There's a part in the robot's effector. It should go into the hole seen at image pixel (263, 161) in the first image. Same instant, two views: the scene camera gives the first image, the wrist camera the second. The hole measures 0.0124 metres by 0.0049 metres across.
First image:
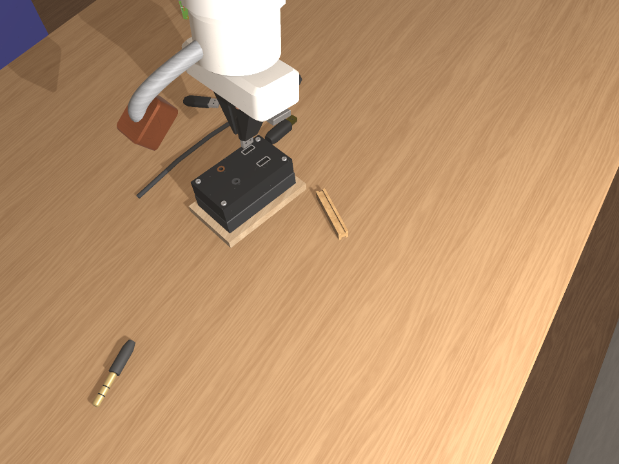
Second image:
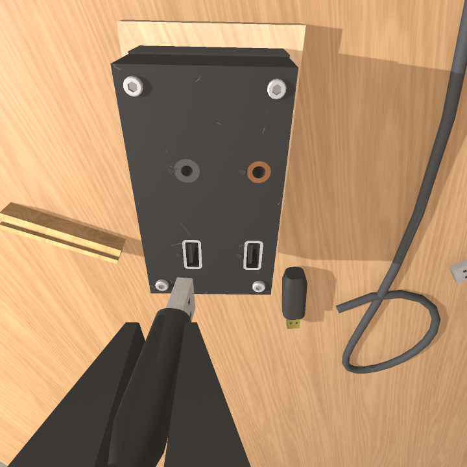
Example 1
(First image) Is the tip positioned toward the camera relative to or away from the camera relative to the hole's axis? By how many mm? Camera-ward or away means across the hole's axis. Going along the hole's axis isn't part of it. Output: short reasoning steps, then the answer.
The first image: tip at (247, 144), hole at (263, 161)
The second image: tip at (186, 292), hole at (192, 254)
Let g be the gap along the axis, d the offset away from the first image's camera, and s the offset to the right in the first image
s ≈ -11.9 mm
In the first image it looks 18.5 mm out along the axis: 0.69 g + 0.72 d + 0.01 s = 18.5
In the second image it looks 0.0 mm across the axis (right is positive): 0.92 d - 0.38 s = 0.0
Solving: g = 32.1 mm, d = -4.9 mm
Answer: 4.9 mm toward
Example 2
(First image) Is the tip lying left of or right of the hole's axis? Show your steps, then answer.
Tip at (247, 144), hole at (263, 161)
Gap along the axis ≈ 32.1 mm
Pushed straight in, it lands at (252, 167)
Its miss has a component of 12.1 px left
Scale that way ≈ 1.01 px/mm
Offset = 12.1 / 1.01 = 12.0 mm
Answer: left
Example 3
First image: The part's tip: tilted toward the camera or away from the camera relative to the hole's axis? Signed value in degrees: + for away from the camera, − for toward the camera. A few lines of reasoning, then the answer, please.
Tip at (247, 144)
10 mm back along its center line: (246, 137)
If it were straight, that would be at (245, 136)
The difference has a component of 0.8 px toward the camera
At about 0.76 px/mm, that's 0.8 / 0.76 = 1.1 mm
Its back end leans asin(1.1 / 10) = 6° that way, so its tip points away from the camera
Answer: 6
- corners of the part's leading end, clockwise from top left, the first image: (240, 146), (250, 139), (253, 142), (244, 149)
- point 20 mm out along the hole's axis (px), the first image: (260, 147)
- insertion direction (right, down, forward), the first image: [0.07, 0.59, 0.81]
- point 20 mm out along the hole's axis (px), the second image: (186, 293)
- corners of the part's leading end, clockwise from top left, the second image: (177, 276), (193, 278), (195, 308), (180, 306)
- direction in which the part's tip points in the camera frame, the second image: [0.12, -0.56, 0.82]
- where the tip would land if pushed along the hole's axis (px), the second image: (196, 228)
